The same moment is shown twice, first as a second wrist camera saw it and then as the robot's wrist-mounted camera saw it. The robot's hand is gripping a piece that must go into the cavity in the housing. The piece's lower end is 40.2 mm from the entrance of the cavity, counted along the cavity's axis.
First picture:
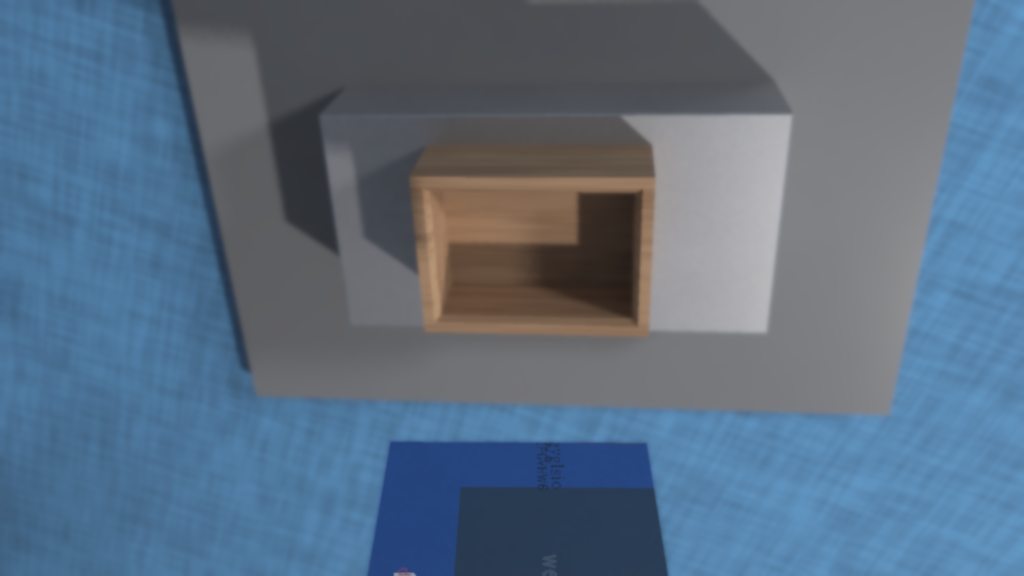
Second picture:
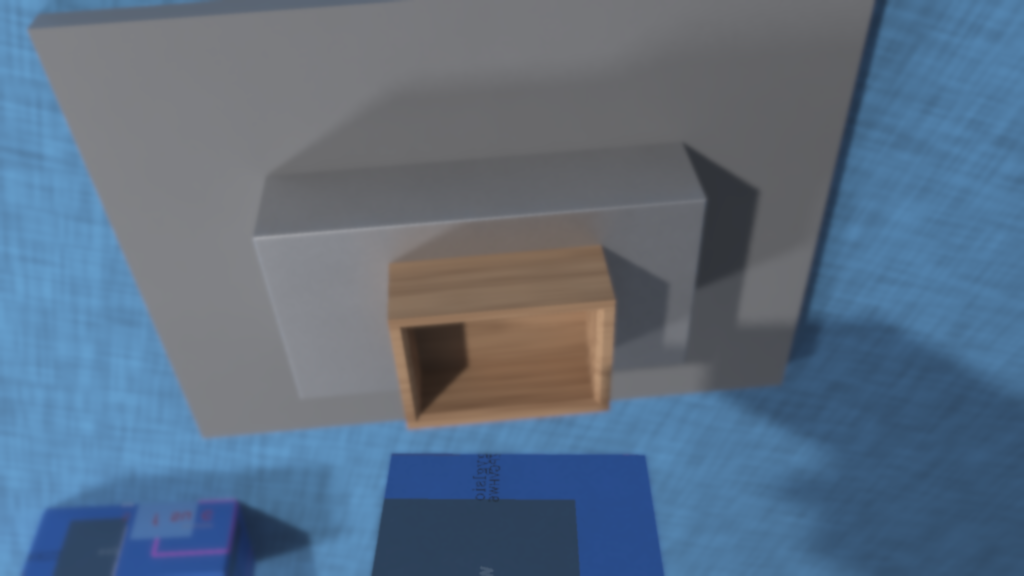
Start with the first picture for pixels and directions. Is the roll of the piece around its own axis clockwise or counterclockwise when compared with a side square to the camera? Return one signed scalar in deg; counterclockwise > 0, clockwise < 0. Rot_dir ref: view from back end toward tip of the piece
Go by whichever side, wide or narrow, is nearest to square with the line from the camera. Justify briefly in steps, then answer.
Across its tip, its midline runs from [404, 496] to [632, 497]
Square to the camera, that would run from [404, 496] to [632, 497]
So it's rolled about 0°
Final answer: 0

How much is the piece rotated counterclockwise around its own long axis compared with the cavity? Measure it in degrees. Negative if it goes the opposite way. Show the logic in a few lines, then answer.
Across its tip, its midline runs from [404, 496] to [632, 497]
Matched to the cavity, that would run from [404, 499] to [632, 494]
So it's rolled about 2° clockwise
Final answer: -2

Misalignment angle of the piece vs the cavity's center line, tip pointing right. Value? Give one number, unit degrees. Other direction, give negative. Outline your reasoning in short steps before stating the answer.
Tip at [518, 496]
10 mm back along its center line: [517, 558]
If it were straight, that would be at [510, 551]
The difference has a component of 8.7 px right
At about 8.08 px/mm, that's 8.7 / 8.08 = 1.1 mm
Its back end leans asin(1.1 / 10) = 6° that way, so its tip points left
Final answer: -6

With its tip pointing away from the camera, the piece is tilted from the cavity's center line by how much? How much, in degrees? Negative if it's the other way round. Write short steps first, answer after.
If it were straight, the piece would be seen about 42° from end-on
It's seen about 48° from end-on
Its back end leans 48 - 42 = 6° farther from the camera, so its tip points closer to the camera
Final answer: -6

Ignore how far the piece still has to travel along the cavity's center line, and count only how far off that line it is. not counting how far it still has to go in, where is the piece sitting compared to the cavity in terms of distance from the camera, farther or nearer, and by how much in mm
farther, 14.9 mm

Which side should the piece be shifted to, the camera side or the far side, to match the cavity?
The camera side, 14.9 mm.

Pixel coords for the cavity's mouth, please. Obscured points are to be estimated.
[533, 259]

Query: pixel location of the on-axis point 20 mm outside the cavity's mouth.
[521, 321]

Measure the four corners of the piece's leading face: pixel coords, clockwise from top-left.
[398, 441], [638, 442], [626, 547], [409, 545]

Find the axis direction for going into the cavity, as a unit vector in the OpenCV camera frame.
[0.10, -0.48, 0.87]

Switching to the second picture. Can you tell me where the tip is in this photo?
[518, 507]

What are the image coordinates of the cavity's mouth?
[505, 368]

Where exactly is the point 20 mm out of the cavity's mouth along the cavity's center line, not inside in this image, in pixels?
[515, 457]

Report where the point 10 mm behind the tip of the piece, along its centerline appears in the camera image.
[517, 569]

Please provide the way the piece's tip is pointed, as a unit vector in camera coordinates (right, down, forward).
[0.01, -0.58, 0.82]

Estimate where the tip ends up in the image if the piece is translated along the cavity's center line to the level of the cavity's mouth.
[496, 306]

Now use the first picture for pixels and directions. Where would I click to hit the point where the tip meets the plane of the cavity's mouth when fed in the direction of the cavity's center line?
[540, 338]
